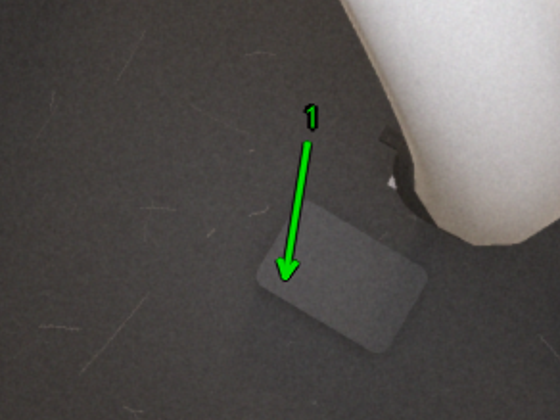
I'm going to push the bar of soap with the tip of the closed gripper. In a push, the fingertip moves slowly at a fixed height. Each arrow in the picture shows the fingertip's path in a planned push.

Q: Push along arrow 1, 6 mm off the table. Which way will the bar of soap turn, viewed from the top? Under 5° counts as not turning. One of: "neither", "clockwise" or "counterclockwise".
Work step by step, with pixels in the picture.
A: The push goes from (307, 143) to (285, 276).
In the picture, it goes mostly down.
The center of mass is at (341, 276).
The push's line passes left of the center of mass.
Pushing down, left of the center of mass, turns it counterclockwise.
Answer: counterclockwise
